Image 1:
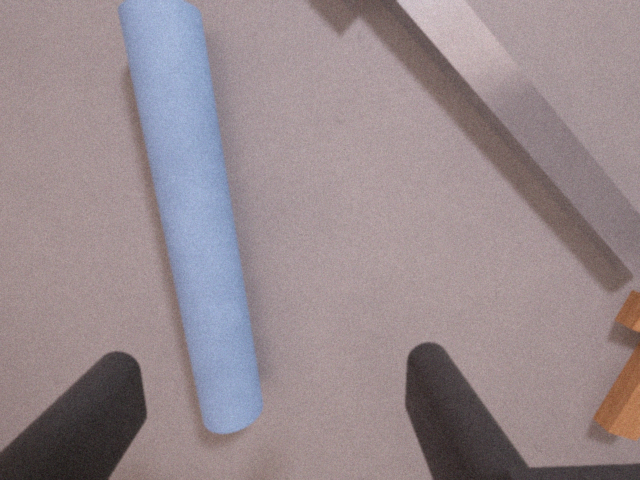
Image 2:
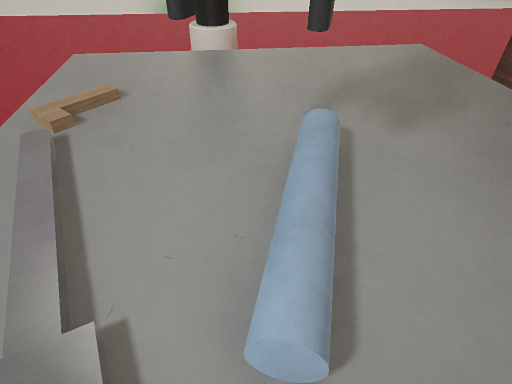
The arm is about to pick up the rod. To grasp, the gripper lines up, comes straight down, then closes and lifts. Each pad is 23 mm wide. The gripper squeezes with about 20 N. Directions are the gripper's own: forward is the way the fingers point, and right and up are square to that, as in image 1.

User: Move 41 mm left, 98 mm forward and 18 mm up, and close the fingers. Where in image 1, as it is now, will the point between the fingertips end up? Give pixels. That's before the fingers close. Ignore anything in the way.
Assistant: (214, 237)

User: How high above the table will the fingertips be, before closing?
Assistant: 19 mm

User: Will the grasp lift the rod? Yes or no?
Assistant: Yes

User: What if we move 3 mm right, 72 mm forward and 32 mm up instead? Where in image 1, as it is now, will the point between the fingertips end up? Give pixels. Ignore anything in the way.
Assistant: (296, 217)

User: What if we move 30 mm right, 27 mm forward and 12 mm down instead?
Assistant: (374, 361)
